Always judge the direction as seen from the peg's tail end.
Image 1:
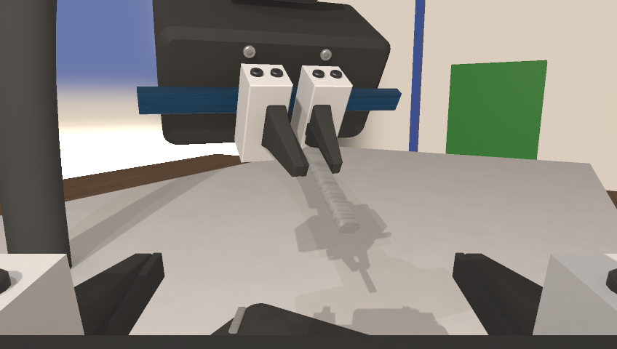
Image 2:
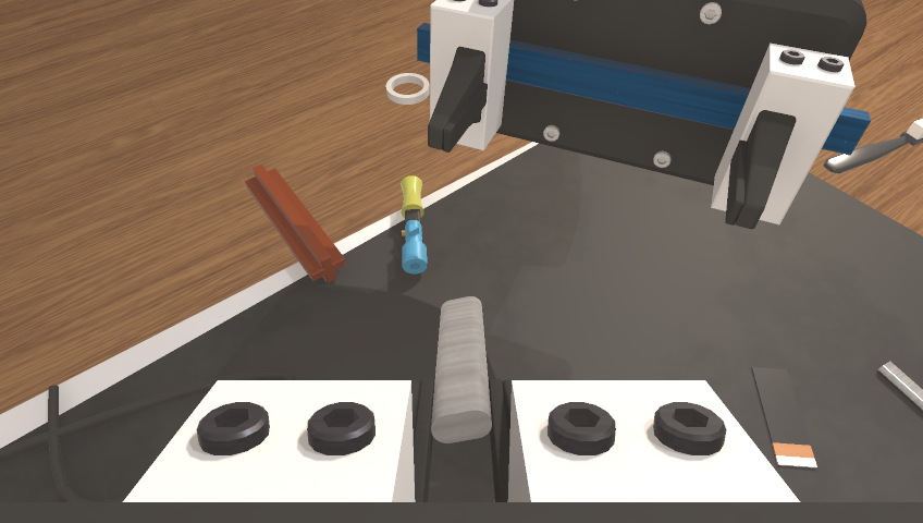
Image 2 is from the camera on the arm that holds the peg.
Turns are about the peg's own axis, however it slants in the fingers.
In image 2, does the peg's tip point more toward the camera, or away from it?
Away

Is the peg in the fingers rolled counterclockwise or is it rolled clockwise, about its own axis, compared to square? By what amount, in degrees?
Counterclockwise, 12°
